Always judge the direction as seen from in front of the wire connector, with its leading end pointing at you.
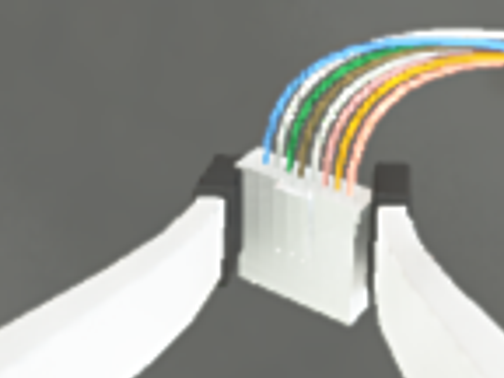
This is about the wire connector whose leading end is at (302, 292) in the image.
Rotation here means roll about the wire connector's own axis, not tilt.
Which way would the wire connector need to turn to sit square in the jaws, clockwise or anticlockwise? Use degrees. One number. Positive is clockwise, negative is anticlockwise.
29.4
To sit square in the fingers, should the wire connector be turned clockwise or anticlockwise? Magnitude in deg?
29.4 degrees clockwise
